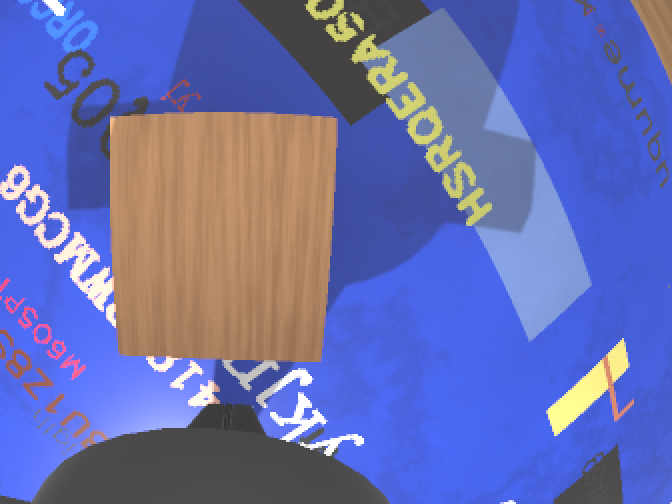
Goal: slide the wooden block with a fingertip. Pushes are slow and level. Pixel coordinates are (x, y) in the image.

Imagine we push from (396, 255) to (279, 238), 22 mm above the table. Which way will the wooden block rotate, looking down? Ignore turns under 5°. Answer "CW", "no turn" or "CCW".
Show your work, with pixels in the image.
In the image, it goes mostly left.
The center of mass is at (225, 229).
The push's line passes through the center of mass.
Pushing left, through the center of mass, slides it with almost no turn.
Answer: no turn
